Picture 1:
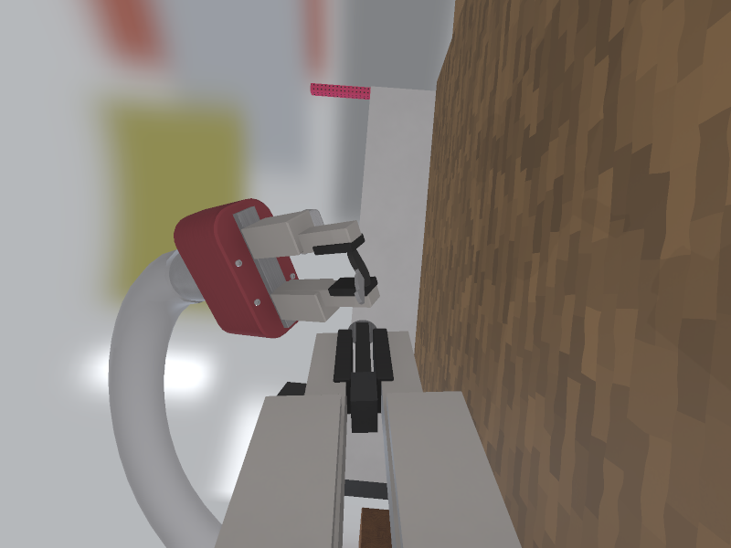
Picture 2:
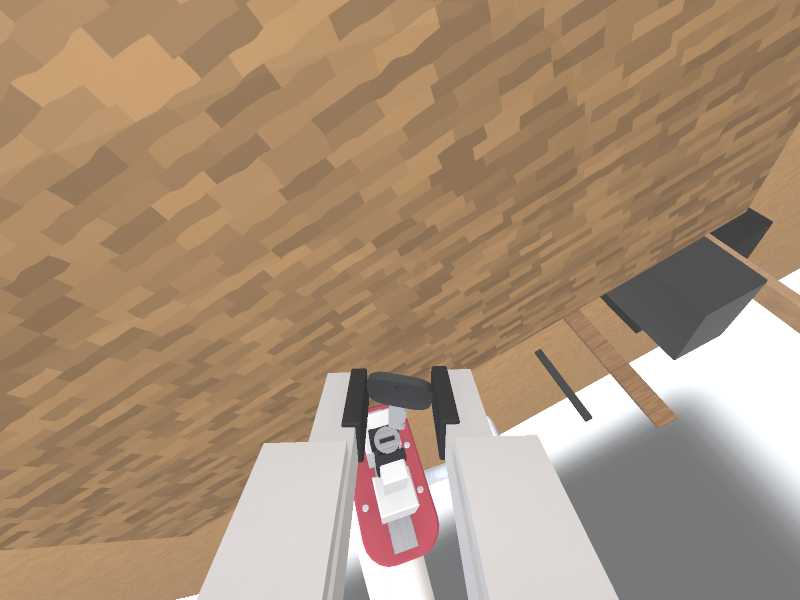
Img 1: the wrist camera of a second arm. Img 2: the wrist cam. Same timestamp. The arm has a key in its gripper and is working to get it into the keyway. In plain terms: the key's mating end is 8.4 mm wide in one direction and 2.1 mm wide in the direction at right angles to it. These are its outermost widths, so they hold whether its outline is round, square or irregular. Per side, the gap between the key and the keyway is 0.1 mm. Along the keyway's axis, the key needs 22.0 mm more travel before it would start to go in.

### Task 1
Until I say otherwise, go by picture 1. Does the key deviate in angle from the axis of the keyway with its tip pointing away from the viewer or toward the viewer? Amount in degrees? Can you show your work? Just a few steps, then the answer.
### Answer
Tip at x=359, y=300
50 mm back along its center line: x=359, y=263
If it were straight, that would be at x=359, y=263
The difference has a component of 0.0 px away from the viewer
At about 1.38 px/mm, that's 0.0 / 1.38 = 0.0 mm
Its rear end leans asin(0.0 / 50) = 0° that way
Final answer: 0°
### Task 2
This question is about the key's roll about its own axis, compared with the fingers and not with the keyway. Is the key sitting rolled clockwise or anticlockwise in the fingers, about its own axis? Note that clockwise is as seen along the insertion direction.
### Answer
Clockwise
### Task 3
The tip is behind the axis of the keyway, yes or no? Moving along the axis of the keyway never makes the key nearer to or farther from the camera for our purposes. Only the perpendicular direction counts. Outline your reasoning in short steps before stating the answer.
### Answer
Picture 1: tip at x=359, y=300, keyway at x=362, y=332
Picture 2: tip at x=397, y=427, keyway at x=387, y=439
Let g be the gap along the axis, d the offset away from picture 1's camera, and s the offset to the right in picture 1
s ≈ -1.4 mm
In picture 1 it looks 16.7 mm out along the axis: 0.58 g - 0.82 d - 0.01 s = 16.7
In picture 2 it looks 5.1 mm across the axis (right is positive): -0.96 d - 0.27 s = 5.1
Solving: g = 21.8 mm, d = -4.9 mm
Final answer: No
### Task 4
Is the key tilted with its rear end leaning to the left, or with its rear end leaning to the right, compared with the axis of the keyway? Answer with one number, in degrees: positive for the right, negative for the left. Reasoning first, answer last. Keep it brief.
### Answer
Tip at x=359, y=300
50 mm back along its center line: x=359, y=263
If it were straight, that would be at x=359, y=263
The difference has a component of 0.0 px to the right
At about 1.5 px/mm, that's 0.0 / 1.5 = 0.0 mm
Its rear end leans asin(0.0 / 50) = 0° that way
Final answer: 0
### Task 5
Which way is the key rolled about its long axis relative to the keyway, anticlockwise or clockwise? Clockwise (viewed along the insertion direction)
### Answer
Clockwise
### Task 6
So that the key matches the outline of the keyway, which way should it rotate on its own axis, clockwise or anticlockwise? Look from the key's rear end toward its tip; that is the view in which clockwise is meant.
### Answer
Anticlockwise
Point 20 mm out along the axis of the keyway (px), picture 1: x=362, y=310
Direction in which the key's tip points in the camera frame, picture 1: [0.02, 0.42, -0.91]
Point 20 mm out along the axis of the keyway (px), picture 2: x=387, y=428
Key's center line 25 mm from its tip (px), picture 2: x=398, y=410
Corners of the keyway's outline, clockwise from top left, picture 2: x=379, y=439, x=394, y=435, x=395, y=439, x=380, y=444
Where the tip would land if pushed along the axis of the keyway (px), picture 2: x=396, y=439
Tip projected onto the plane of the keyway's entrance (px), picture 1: x=359, y=324
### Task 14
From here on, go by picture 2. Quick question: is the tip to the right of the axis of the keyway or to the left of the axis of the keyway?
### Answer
Right
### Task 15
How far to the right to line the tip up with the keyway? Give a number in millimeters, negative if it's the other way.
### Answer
-5.1
